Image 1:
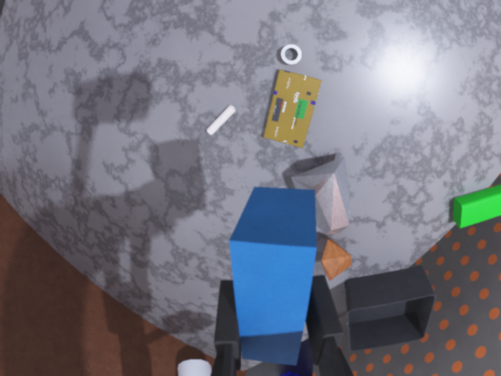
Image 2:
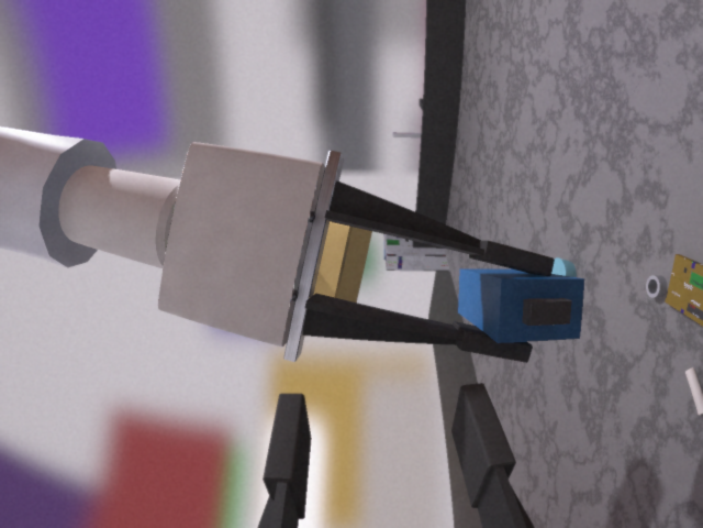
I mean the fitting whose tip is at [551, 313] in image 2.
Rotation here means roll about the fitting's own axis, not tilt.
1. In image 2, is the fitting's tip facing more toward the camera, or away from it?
toward
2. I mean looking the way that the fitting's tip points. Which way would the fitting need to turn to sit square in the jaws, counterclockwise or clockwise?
counterclockwise
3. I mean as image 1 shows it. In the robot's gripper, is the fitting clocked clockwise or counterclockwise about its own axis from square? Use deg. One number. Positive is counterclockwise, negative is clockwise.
-12
